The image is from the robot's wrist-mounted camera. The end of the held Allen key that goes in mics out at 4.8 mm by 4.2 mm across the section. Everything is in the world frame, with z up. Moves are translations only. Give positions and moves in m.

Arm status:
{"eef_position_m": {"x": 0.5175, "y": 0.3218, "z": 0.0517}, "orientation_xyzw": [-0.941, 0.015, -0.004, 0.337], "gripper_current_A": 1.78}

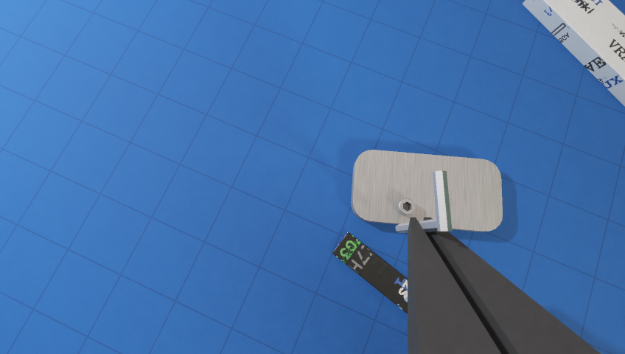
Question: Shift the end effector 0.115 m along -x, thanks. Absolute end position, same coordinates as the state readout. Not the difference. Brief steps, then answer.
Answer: Now at {"x": 0.5175, "y": 0.3218, "z": 0.0517}
Move by {"x": -0.1150, "y": 0.0000, "z": 0.0000}
x: 0.5175 - 0.1150 = 0.4025
y: 0.3218 + 0.0000 = 0.3218
z: 0.0517 + 0.0000 = 0.0517
=> {"x": 0.4025, "y": 0.3218, "z": 0.0517}
